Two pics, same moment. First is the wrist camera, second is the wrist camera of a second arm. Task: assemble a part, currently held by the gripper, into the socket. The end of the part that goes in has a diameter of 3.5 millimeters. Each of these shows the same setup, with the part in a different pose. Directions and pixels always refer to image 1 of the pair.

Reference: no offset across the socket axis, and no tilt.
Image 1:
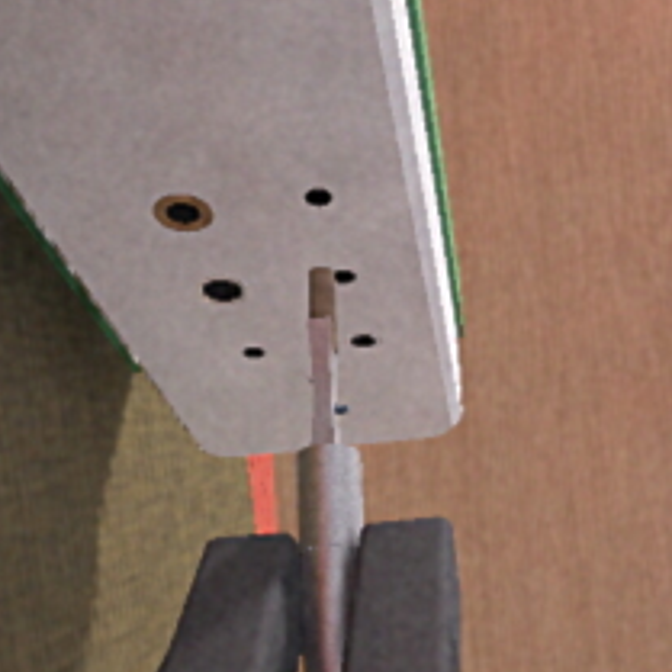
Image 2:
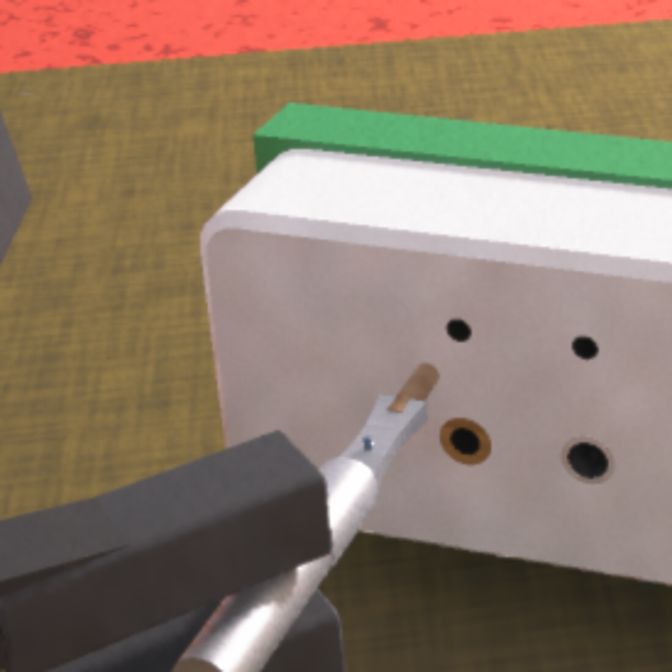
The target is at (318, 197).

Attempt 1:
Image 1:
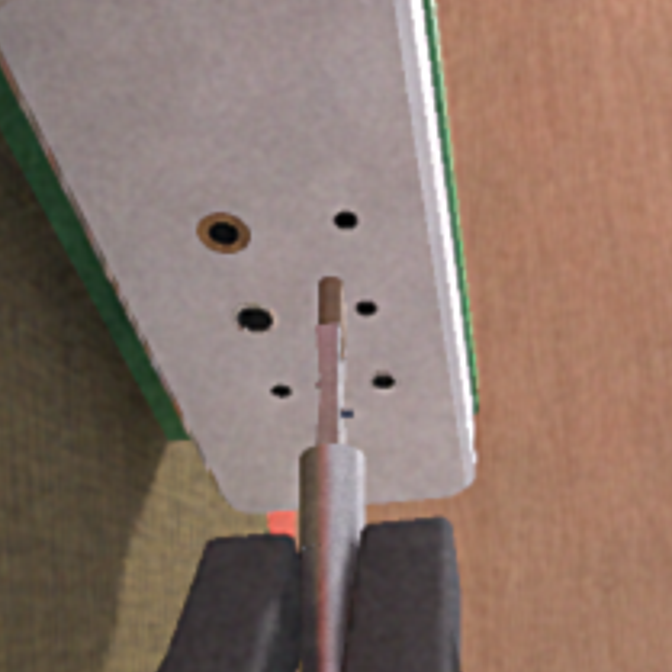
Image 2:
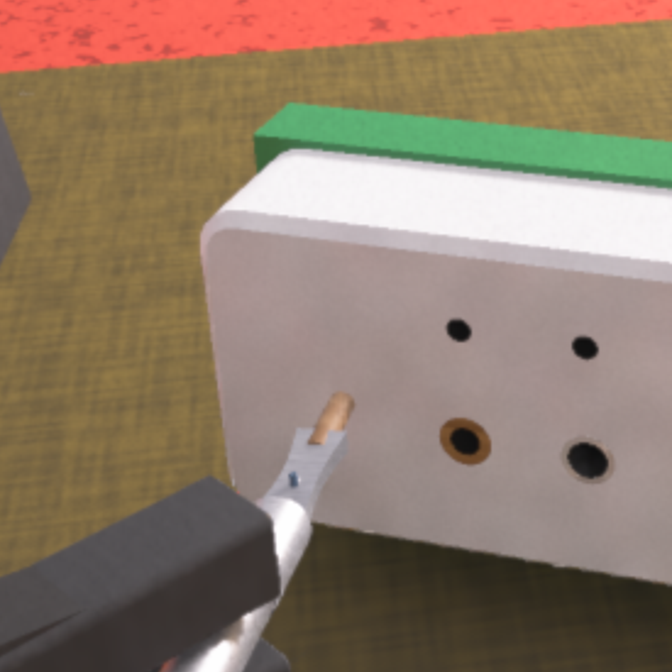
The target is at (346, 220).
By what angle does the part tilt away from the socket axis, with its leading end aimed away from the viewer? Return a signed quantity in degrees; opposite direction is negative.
-7
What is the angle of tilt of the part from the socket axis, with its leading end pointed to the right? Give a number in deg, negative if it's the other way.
-1

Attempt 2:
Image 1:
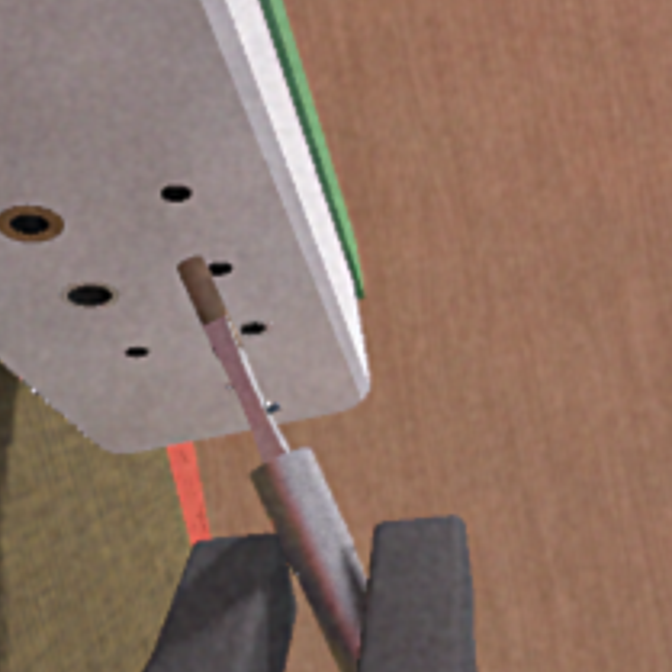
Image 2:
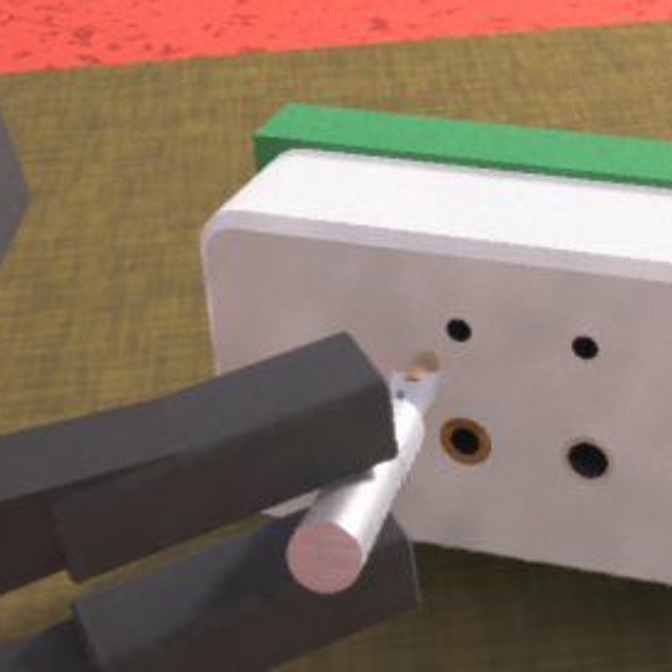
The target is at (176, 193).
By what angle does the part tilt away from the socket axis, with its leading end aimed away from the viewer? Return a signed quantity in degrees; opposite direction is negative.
-9
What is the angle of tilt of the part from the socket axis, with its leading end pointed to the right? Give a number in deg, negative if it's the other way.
-16

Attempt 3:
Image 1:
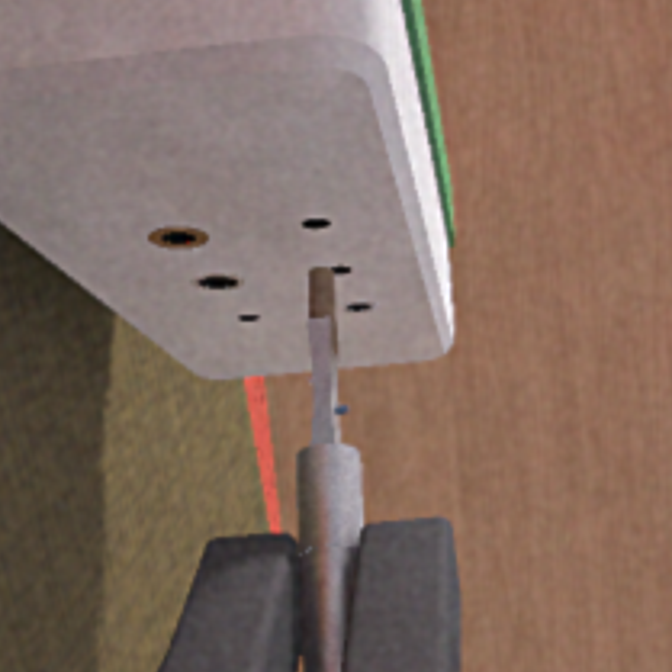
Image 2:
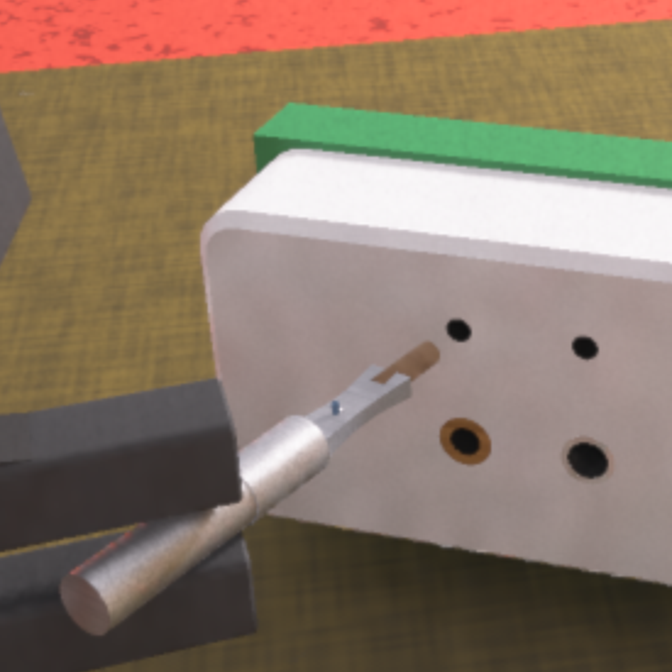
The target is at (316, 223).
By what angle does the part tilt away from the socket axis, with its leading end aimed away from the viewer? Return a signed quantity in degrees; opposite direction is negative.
15
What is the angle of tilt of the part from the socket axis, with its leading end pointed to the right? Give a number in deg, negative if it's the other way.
2

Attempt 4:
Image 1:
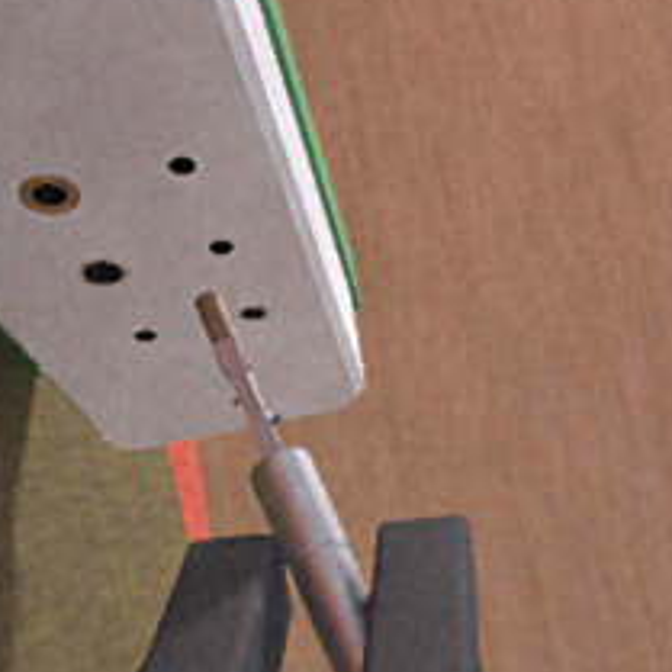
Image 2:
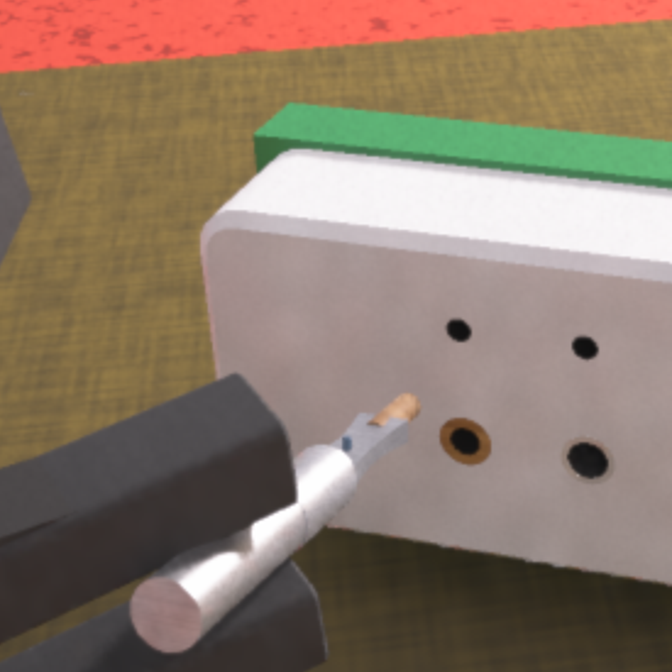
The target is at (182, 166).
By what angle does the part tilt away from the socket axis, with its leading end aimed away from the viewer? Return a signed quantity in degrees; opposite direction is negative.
2
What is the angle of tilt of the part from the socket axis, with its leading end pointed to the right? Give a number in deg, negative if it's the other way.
-13
